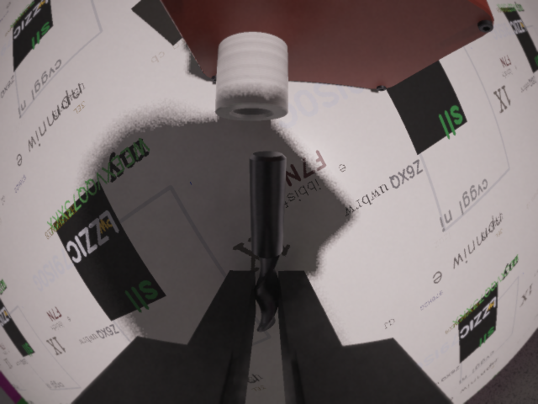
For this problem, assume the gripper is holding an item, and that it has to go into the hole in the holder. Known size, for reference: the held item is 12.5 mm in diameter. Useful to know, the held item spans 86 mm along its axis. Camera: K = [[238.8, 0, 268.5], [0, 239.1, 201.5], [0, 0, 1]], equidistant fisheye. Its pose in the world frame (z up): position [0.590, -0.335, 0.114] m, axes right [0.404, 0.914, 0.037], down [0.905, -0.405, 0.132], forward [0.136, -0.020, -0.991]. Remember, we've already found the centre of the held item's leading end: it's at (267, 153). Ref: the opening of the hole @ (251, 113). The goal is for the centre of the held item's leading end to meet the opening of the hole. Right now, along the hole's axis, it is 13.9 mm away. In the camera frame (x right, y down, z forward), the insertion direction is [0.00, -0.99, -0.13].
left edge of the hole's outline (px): (232, 113)
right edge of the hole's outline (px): (270, 113)
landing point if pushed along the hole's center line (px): (268, 113)
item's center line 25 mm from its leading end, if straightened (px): (267, 227)
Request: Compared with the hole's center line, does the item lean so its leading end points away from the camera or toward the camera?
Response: toward
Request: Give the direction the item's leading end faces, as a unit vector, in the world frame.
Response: [-0.88, 0.39, 0.26]
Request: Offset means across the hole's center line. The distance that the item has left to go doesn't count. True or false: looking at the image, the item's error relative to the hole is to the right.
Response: True
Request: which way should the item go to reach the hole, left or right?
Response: left
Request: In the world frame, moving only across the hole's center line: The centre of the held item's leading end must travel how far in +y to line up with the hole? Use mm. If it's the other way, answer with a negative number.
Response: -5.0
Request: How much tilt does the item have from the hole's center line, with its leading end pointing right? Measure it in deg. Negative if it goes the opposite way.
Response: -0.2
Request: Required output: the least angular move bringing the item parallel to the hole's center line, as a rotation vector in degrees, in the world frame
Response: [-6, -14, 0]
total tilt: 15.1 degrees
